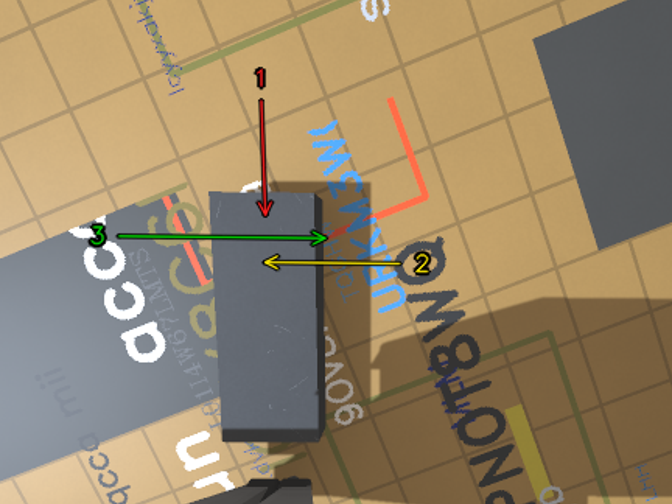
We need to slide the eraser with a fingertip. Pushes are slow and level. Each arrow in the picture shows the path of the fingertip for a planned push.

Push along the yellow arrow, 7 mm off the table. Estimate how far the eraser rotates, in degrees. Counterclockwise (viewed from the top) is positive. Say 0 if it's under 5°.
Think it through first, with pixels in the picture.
The push goes from (399, 263) to (265, 262).
In the picture, it goes mostly left.
The center of mass is at (272, 319).
The push's line passes above the center of mass.
Pushing left, above the center of mass, turns it counterclockwise.
Answer: 34
